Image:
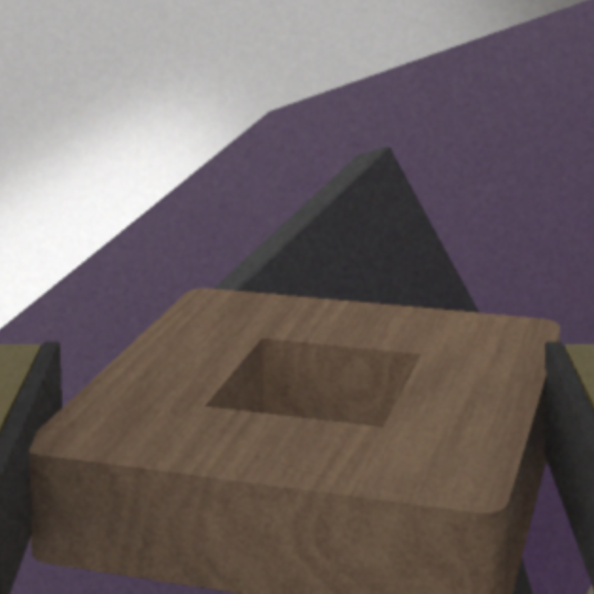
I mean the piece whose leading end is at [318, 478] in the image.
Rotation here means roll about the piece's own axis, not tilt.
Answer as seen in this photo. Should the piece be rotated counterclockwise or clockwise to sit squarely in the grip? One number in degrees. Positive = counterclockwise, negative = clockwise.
+17
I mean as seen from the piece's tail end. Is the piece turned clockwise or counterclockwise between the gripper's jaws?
clockwise
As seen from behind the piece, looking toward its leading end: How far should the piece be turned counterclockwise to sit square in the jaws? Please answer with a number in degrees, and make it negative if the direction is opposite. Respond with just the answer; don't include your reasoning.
+17
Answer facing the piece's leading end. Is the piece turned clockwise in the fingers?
no
